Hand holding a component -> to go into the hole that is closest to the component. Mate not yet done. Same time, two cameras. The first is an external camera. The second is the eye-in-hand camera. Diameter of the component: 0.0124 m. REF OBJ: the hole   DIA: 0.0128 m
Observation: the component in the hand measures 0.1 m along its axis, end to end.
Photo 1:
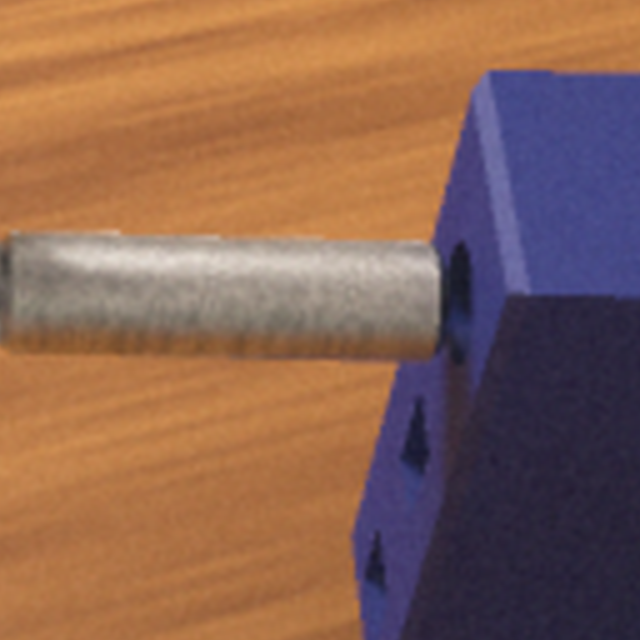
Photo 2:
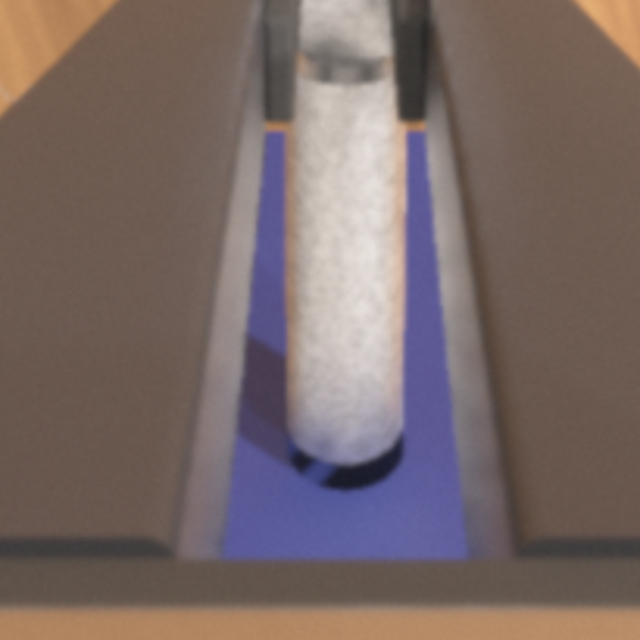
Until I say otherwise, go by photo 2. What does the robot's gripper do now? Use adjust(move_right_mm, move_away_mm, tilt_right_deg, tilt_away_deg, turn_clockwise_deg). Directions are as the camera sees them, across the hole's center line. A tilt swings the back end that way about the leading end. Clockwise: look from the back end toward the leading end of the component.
adjust(0.1, 0.2, 0, 0, 0)
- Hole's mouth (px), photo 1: (459, 303)
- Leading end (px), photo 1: (439, 302)
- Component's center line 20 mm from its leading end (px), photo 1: (243, 297)
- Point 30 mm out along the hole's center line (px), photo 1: (165, 297)
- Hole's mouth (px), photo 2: (345, 444)
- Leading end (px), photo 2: (344, 428)
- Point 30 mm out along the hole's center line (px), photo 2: (345, 195)
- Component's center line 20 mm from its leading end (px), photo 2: (345, 264)
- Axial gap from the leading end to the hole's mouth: 2.1 mm
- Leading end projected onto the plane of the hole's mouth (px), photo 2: (344, 445)
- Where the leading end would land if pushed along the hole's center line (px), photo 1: (459, 303)
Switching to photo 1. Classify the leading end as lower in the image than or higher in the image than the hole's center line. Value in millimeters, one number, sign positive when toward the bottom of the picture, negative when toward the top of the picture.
0.0
